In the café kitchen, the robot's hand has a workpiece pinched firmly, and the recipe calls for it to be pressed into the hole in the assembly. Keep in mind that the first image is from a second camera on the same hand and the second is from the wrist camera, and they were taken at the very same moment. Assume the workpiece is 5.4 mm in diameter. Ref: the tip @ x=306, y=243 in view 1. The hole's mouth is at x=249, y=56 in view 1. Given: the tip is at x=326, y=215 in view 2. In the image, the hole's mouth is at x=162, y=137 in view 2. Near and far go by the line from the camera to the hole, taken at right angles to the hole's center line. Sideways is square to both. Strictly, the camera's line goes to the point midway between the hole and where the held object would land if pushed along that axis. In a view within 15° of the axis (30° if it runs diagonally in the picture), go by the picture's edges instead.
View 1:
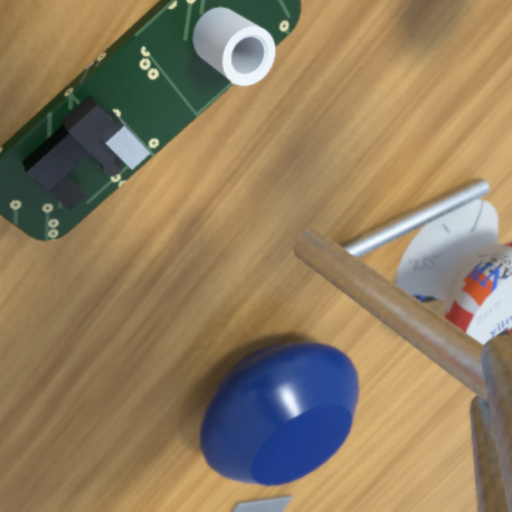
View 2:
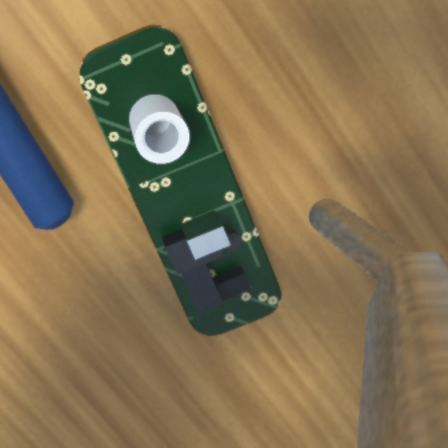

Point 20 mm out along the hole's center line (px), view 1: x=313, y=100
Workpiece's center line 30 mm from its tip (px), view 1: x=462, y=356
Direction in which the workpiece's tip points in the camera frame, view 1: [-0.54, -0.48, 0.69]
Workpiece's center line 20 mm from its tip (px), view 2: x=384, y=259
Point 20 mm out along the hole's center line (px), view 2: x=178, y=177
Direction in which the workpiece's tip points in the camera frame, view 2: [-0.02, -0.14, 0.99]
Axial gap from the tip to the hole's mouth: 24 mm
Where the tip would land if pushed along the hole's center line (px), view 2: x=281, y=162
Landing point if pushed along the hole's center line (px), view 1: x=240, y=175

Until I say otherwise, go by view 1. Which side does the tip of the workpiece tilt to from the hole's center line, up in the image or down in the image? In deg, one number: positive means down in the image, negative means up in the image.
7

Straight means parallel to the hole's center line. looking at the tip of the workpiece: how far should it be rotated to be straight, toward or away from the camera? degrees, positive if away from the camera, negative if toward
+5°

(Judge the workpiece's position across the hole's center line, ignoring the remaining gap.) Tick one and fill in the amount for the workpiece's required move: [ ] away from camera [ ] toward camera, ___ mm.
Toward camera, 15 mm

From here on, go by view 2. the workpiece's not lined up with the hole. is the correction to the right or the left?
to the left

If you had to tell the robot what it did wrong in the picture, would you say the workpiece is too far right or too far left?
I'd say it's too far right.
